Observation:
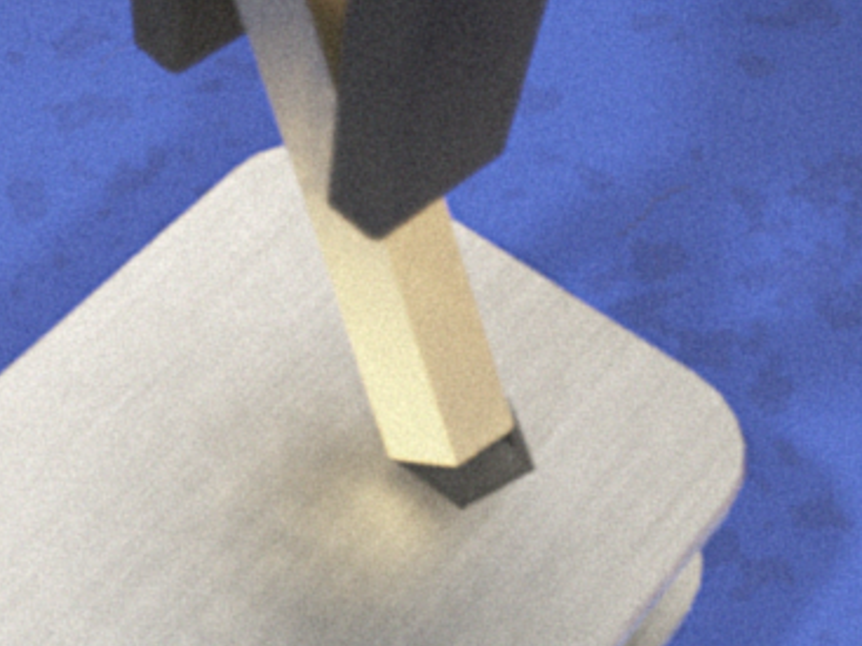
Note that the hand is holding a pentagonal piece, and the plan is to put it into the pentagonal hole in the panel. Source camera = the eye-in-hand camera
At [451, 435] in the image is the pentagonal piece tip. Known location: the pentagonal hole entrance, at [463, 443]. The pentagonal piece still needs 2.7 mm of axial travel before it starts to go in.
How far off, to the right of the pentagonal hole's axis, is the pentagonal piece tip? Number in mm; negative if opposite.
-1.0
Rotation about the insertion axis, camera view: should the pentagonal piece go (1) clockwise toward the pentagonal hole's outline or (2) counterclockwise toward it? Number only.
1
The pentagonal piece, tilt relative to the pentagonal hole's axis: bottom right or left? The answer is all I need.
Right
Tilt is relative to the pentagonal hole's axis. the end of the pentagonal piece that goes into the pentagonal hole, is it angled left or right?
right
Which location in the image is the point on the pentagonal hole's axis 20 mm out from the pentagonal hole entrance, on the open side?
[485, 296]
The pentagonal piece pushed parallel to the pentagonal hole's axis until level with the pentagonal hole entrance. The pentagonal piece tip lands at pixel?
[449, 453]
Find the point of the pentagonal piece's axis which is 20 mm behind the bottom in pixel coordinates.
[378, 209]
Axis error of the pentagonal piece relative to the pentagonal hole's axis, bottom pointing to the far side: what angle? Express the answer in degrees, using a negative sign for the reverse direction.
-26
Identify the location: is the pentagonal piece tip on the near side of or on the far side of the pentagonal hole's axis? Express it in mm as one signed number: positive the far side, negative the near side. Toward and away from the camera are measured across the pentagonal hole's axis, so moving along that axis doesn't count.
-1.2
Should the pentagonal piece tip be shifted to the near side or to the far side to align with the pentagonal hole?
Far side
